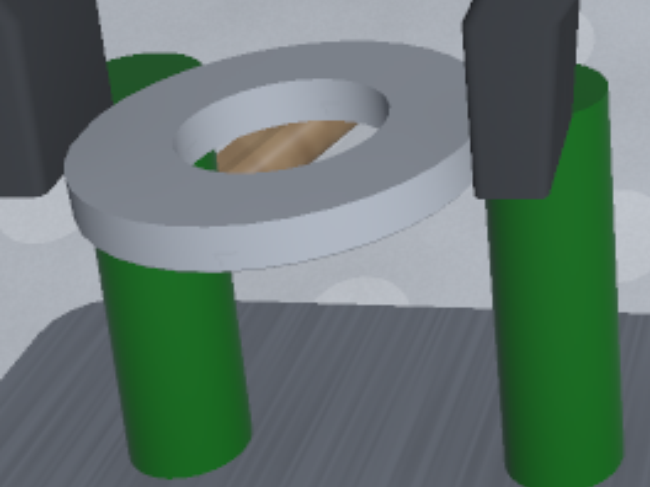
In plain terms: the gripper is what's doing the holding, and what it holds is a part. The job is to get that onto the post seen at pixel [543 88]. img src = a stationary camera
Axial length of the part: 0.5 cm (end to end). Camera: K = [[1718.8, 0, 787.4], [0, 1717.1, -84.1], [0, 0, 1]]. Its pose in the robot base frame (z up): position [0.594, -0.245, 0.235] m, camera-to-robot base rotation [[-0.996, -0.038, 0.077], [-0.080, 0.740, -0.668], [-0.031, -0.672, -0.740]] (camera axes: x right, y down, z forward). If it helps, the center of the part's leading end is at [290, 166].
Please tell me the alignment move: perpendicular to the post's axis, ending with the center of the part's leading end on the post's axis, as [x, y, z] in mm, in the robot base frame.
[-21.0, -22.8, -11.6]
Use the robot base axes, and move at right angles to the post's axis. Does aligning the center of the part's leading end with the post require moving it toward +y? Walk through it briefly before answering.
Move to the right ≈ 28.0 mm, along [-0.95, -0.28, -0.13]
Move away from the viewer ≈ 17.7 mm, along [0.31, -0.84, -0.44]
y: 28.0 × -0.28 + 17.7 × -0.84 = -22.7 mm
Answer: no
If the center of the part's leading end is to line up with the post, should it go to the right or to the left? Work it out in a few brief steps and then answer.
Leading end at [290, 166], post at [543, 88]
Gap along the axis ≈ 2.6 mm
Pushed straight on, it lands at [292, 188]
Its miss has a component of 257.0 px to the left
Scale that way ≈ 9.18 px/mm
Offset = 257.0 / 9.18 = 28.0 mm
Answer: right
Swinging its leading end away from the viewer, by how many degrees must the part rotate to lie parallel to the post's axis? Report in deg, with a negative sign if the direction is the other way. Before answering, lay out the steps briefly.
If it were straight, the part would be seen about 63° from end-on
It's seen about 64° from end-on
Its rear end leans 64 - 63 = 1° away from the viewer, so its leading end points toward the viewer
Answer: 1
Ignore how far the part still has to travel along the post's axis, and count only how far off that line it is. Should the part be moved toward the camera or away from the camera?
away from the camera
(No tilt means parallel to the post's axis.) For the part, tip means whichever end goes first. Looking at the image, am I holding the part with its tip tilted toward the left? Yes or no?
No
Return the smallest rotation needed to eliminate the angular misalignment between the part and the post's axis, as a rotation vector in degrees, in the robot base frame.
[-1, -3, -1]
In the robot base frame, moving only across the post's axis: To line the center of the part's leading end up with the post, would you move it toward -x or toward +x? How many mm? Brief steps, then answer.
Move to the right ≈ 28.0 mm, along [-0.95, -0.28, -0.13]
Move away from the viewer ≈ 17.7 mm, along [0.31, -0.84, -0.44]
x: 28.0 × -0.95 + 17.7 × 0.31 = -21.1 mm
Answer: -x, 21.1 mm
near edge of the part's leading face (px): [281, 267]
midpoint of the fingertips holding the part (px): [285, 152]
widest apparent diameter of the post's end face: 131 px
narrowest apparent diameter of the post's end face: 56 px
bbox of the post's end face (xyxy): [477, 61, 608, 118]
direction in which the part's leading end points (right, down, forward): [0.05, 0.94, 0.33]
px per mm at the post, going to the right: 8.5
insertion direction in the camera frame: [0.00, 0.94, 0.34]
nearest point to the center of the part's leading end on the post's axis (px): [541, 69]
